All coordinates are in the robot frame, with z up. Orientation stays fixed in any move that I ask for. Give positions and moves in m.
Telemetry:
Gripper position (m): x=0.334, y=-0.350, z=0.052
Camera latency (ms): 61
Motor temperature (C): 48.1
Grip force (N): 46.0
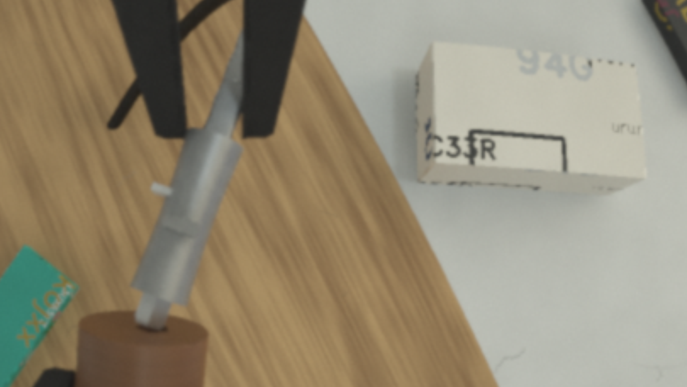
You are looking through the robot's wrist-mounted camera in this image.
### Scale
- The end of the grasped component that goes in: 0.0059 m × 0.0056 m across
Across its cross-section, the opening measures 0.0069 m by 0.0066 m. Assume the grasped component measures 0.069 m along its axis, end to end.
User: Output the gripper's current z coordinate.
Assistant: 0.052 m
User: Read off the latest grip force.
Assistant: 46.0 N
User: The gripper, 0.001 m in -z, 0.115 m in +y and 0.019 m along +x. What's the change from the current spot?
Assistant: x=0.019, y=0.115, z=-0.001
